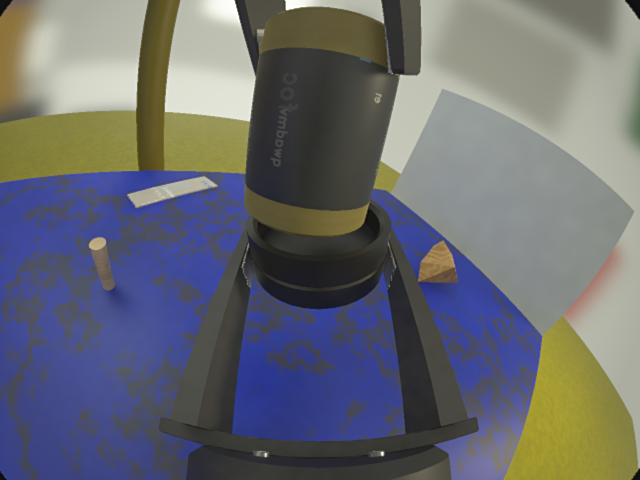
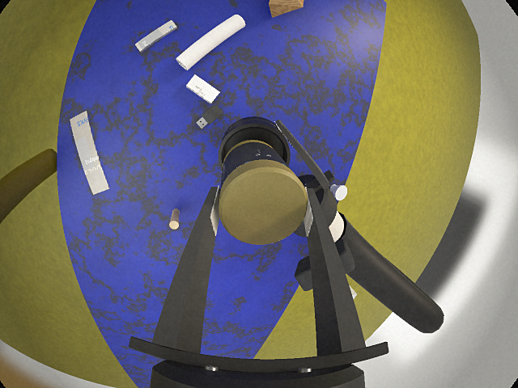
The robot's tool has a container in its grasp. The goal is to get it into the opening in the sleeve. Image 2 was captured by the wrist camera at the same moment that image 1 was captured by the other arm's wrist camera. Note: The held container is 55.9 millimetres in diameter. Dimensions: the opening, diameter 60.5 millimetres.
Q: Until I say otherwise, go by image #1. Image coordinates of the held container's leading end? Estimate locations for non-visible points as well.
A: [304, 208]
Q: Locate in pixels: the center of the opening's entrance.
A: [318, 215]
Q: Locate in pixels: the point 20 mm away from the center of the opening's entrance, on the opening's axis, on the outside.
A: [318, 176]
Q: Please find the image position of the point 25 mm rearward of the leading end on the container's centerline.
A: [313, 156]
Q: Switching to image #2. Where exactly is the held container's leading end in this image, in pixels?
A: [251, 167]
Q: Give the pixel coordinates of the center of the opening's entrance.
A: [254, 158]
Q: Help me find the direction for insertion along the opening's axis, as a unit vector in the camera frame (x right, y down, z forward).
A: [-0.04, -0.60, 0.80]
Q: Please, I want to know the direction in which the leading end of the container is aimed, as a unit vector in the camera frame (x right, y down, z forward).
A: [-0.13, -0.47, 0.87]
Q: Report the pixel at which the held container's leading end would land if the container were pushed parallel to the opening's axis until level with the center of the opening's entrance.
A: [251, 165]
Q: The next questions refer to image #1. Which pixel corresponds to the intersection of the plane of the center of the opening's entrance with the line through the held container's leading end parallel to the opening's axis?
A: [304, 219]
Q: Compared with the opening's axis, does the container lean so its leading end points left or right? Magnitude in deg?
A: 10° left
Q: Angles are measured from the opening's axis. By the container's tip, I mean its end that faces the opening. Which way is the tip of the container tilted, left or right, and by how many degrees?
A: Left, 10 degrees
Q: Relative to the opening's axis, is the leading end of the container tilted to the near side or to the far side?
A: Near side
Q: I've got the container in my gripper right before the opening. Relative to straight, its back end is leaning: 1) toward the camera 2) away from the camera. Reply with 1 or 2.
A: 2
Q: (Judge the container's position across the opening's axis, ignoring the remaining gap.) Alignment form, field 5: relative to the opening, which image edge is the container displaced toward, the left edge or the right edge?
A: Left edge
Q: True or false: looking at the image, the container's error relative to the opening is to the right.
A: False
